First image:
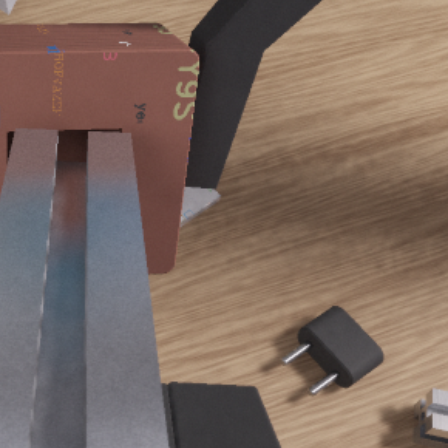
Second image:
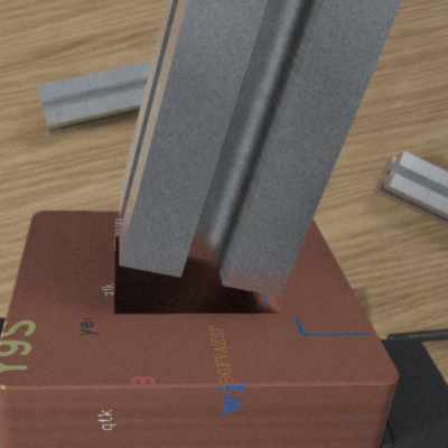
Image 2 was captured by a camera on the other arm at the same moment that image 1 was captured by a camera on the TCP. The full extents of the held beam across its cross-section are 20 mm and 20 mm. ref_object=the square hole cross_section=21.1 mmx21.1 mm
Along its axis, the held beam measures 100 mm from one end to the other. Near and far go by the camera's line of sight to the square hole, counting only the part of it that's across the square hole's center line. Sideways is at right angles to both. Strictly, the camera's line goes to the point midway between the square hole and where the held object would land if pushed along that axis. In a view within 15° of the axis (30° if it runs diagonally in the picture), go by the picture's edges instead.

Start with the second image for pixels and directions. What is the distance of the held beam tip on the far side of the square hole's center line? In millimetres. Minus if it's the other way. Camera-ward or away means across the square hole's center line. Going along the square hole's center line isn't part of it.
-2.4
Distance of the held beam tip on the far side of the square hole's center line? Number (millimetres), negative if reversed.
-2.4
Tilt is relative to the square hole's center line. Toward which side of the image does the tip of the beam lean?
Left
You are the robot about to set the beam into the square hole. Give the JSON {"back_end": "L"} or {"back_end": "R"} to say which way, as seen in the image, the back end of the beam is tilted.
{"back_end": "R"}
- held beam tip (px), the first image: (70, 185)
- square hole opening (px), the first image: (62, 185)
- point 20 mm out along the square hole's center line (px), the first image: (85, 229)
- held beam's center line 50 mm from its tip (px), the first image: (63, 320)
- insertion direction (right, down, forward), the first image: [-0.16, -0.51, 0.84]
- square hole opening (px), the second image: (191, 271)
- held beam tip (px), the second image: (194, 241)
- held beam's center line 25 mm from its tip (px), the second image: (255, 49)
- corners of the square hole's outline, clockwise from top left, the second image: (115, 236), (253, 236), (281, 313), (114, 314)
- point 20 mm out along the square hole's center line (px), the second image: (199, 130)
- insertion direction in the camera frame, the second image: [-0.04, 0.85, 0.53]
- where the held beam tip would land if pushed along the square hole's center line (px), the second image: (191, 280)
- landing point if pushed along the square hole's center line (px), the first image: (63, 173)
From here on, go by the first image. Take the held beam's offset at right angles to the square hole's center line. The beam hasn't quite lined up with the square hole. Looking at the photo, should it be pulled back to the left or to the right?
It should be pulled back to the left.
